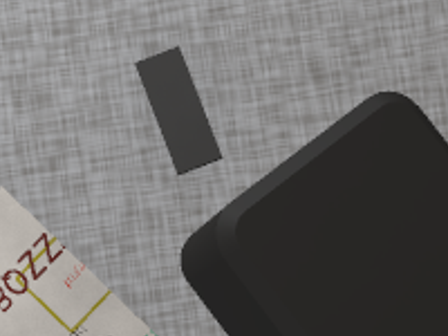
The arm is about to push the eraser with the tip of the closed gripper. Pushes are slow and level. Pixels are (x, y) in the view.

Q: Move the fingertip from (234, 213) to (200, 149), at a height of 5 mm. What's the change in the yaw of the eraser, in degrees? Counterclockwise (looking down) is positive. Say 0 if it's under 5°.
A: 0
